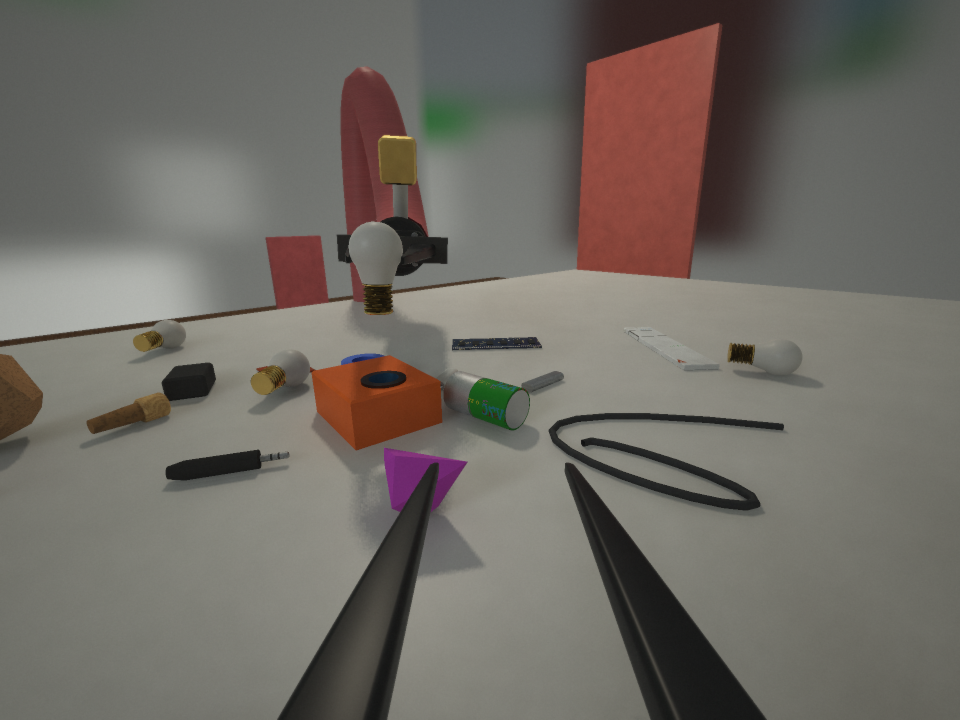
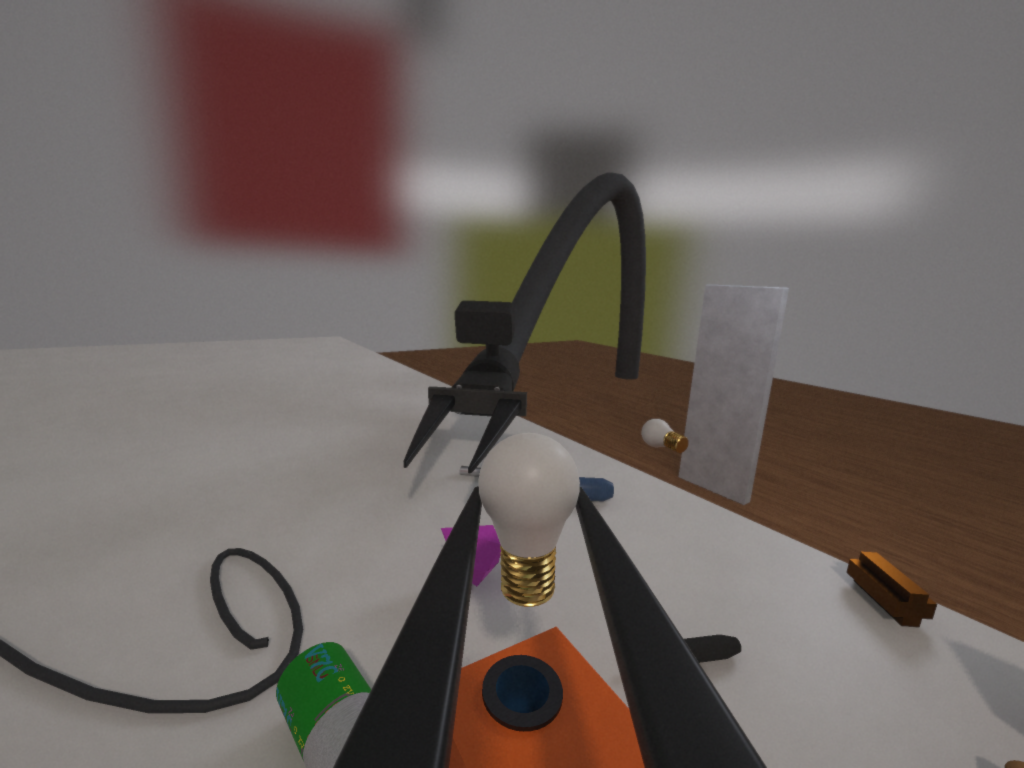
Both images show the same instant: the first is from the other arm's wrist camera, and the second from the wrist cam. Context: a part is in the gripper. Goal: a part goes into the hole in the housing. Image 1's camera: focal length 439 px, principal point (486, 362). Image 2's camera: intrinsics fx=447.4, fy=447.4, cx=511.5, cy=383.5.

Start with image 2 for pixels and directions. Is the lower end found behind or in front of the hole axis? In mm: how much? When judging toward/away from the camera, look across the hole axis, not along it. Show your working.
Image 2: lower end at (527, 588), hole at (522, 687)
Image 1: lower end at (378, 312), hole at (383, 377)
Let g be the gap along the axis, d the offset away from image 2's camera, and s the offset to the right in image 2
s ≈ -0.2 mm
In image 2 it looks 25.2 mm out along the axis: 0.68 g + 0.74 d = 25.2
In image 1 it looks 37.6 mm out along the axis: 0.94 g - 0.32 d + 0.07 s = 37.6
Solving: g = 39.3 mm, d = -2.1 mm
So: in front, 2.1 mm
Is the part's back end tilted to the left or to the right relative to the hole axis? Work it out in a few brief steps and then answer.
Lower end at (527, 588)
30 mm back along its center line: (528, 500)
If it were straight, that would be at (533, 499)
The difference has a component of 4.4 px to the left
At about 3.44 px/mm, that's 4.4 / 3.44 = 1.3 mm
Its back end leans asin(1.3 / 30) = 2° that way, so its lower end points to the right
So: left
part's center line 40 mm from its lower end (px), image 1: (375, 240)
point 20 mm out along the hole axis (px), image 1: (380, 345)
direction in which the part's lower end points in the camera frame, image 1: [-0.03, 0.96, 0.29]
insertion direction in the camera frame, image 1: [0.01, 0.95, 0.31]
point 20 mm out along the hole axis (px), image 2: (525, 637)
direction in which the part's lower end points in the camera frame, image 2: [0.00, 0.97, 0.24]
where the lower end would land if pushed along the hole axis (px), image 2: (521, 692)
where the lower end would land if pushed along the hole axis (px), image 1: (384, 376)
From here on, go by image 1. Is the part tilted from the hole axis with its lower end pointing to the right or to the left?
left
